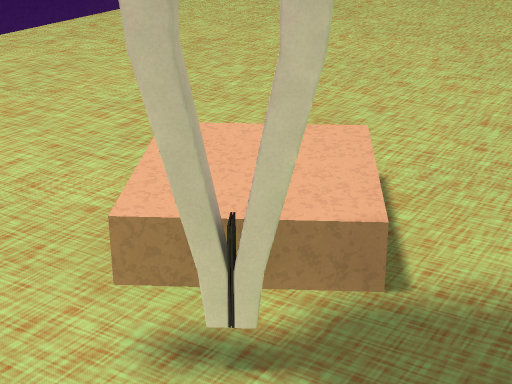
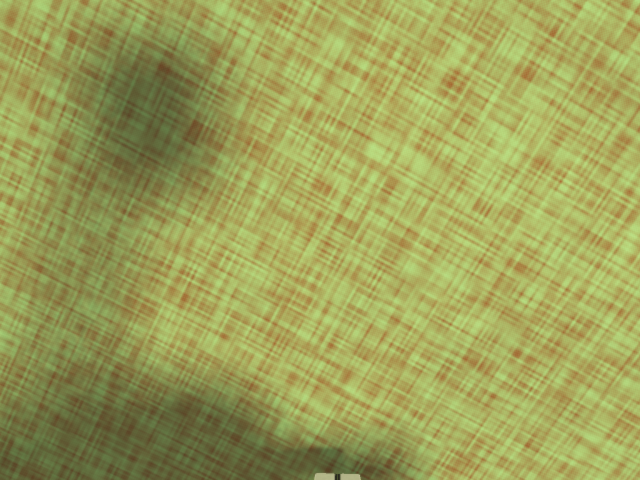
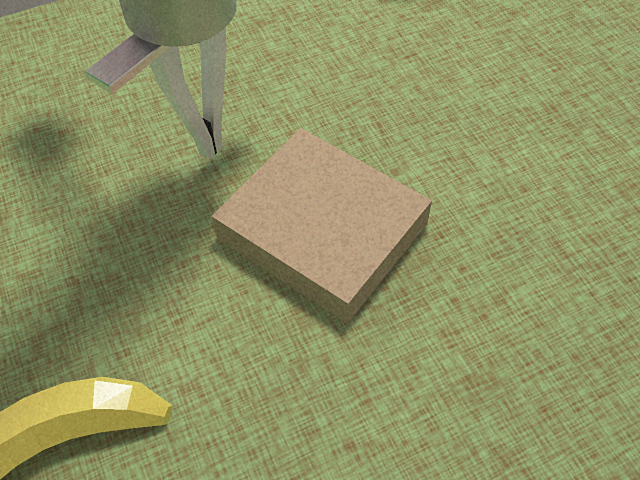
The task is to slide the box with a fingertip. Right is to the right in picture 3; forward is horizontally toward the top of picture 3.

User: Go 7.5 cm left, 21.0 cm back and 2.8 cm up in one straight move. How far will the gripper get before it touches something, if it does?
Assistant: All the way
